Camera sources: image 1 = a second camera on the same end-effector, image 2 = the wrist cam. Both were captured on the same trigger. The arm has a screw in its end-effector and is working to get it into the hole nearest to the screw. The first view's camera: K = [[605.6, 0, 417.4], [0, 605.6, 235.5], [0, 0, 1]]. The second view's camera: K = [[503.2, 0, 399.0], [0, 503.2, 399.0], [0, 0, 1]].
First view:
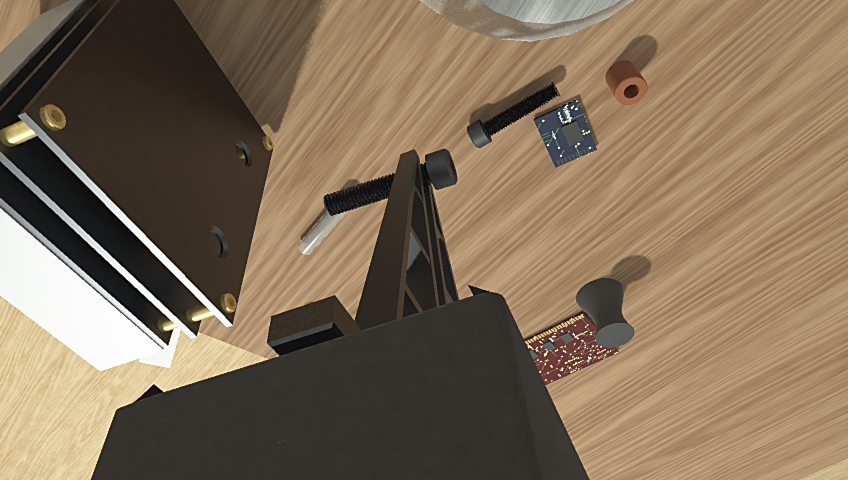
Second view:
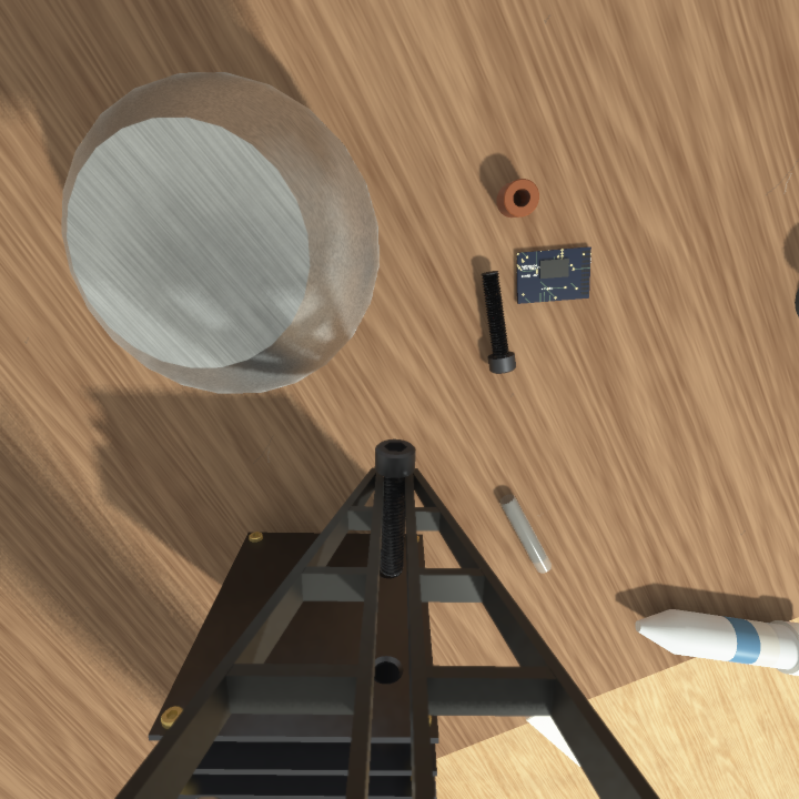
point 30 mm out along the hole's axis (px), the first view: [291, 215]
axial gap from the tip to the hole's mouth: 43.7 mm
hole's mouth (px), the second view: [386, 669]
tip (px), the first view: [328, 205]
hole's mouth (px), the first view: [218, 241]
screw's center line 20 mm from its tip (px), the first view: [381, 188]
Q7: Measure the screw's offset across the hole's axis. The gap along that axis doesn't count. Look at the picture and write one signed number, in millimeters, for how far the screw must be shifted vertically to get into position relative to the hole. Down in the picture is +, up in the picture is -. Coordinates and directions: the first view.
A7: -1.3 mm
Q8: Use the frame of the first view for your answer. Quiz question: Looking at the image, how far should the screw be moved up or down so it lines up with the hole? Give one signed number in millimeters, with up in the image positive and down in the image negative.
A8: +1.3 mm
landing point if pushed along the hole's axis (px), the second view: [390, 670]
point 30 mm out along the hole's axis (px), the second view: [386, 602]
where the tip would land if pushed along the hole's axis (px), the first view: [220, 244]
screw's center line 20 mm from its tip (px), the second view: [393, 518]
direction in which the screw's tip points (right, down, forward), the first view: [-0.93, 0.28, 0.23]
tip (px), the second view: [391, 568]
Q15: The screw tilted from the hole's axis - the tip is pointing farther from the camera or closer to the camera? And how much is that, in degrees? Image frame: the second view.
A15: 2° farther
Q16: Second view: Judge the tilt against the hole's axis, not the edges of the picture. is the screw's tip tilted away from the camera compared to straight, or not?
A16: yes
